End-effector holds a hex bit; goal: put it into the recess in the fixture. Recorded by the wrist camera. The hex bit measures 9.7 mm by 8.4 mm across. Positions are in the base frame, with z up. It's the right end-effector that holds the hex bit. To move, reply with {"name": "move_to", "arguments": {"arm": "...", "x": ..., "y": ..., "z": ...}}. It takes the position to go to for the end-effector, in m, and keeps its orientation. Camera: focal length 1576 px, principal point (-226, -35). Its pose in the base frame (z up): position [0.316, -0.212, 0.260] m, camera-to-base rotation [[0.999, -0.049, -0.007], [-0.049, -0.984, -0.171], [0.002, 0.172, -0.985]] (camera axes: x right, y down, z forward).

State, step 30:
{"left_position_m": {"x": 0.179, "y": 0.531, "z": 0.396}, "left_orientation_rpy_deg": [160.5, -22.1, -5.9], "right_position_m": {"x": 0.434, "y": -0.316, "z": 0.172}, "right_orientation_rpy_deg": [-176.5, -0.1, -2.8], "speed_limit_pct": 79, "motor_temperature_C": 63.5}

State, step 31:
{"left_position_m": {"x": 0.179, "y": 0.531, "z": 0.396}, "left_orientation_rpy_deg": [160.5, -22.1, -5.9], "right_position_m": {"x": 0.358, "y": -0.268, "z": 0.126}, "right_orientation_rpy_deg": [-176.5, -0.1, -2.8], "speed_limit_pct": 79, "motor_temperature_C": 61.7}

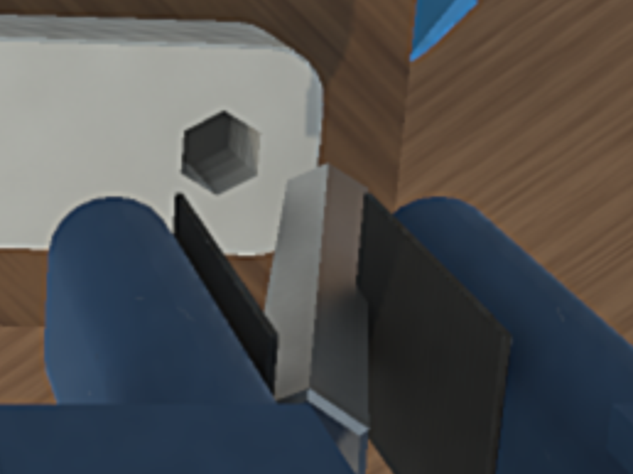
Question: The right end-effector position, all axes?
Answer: {"x": 0.358, "y": -0.268, "z": 0.126}
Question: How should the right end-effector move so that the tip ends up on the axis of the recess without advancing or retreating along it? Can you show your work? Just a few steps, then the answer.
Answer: Now at {"x": 0.358, "y": -0.268, "z": 0.126}
Move by {"x": -0.010, "y": 0.004, "z": 0.000}
x: 0.358 - 0.010 = 0.348
y: -0.268 + 0.004 = -0.264
z: 0.126 + 0.000 = 0.126
So: {"name": "move_to", "arguments": {"arm": "right", "x": 0.348, "y": -0.264, "z": 0.126}}
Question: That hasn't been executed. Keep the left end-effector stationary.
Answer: {"name": "move_to", "arguments": {"arm": "left", "x": 0.179, "y": 0.531, "z": 0.396}}
